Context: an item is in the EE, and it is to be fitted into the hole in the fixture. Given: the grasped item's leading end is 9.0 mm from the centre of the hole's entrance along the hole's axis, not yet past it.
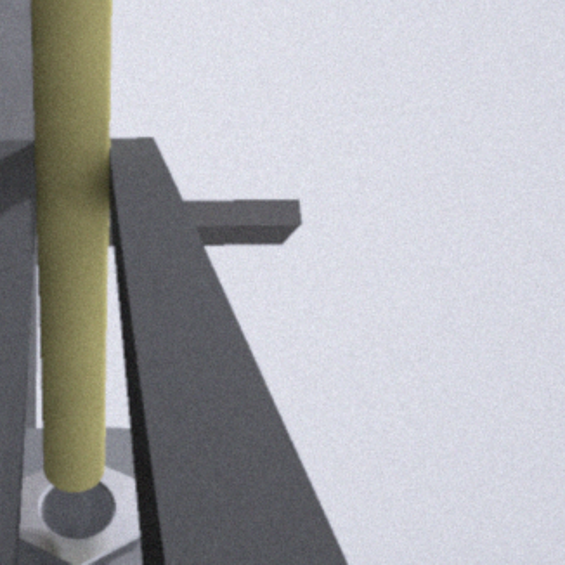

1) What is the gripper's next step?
It's lined up and straight, so slide it straight in.
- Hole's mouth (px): (76, 506)
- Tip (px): (74, 467)
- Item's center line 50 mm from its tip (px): (72, 228)
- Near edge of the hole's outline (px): (77, 537)
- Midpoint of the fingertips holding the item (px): (72, 161)
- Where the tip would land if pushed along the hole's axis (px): (74, 502)
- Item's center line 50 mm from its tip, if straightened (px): (68, 228)
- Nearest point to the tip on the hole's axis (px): (76, 470)
